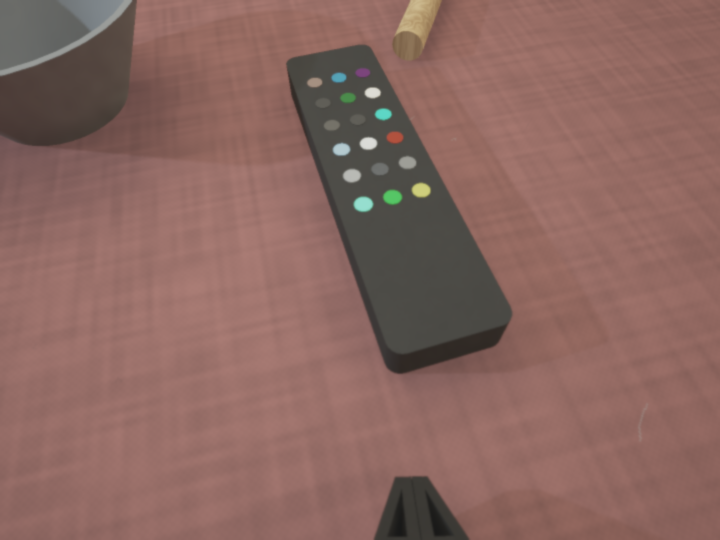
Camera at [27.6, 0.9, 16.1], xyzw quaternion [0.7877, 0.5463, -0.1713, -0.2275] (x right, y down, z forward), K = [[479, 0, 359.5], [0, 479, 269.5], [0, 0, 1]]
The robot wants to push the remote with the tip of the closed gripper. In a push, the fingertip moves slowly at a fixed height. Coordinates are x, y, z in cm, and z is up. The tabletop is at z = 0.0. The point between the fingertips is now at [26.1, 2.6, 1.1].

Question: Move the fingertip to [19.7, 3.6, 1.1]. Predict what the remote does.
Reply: It slides along with almost no turn.

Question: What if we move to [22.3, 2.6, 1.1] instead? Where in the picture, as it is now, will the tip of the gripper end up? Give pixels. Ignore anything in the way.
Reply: [364, 380]
